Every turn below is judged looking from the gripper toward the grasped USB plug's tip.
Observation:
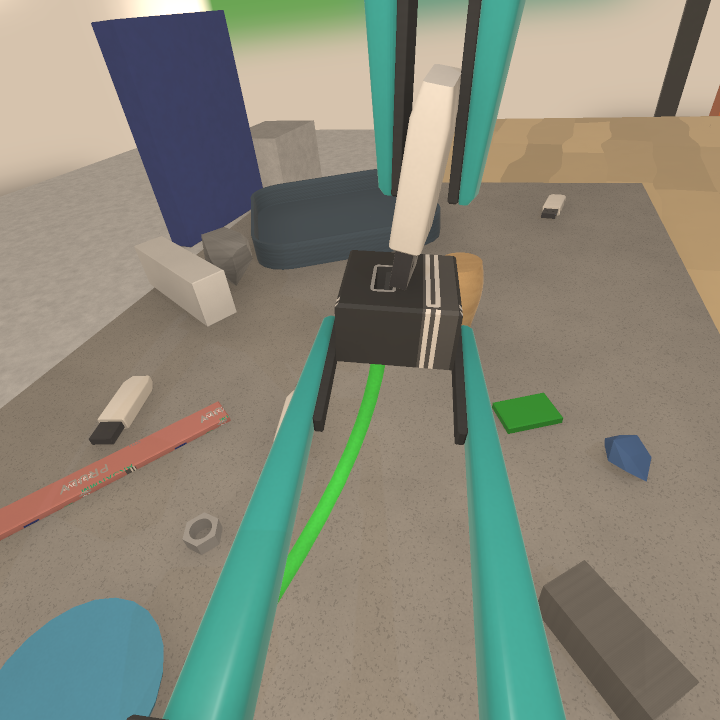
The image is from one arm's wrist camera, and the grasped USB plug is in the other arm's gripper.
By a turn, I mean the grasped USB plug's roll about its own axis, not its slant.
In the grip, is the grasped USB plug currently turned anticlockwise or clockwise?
Anticlockwise
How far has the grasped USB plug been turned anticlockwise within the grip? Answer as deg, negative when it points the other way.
7
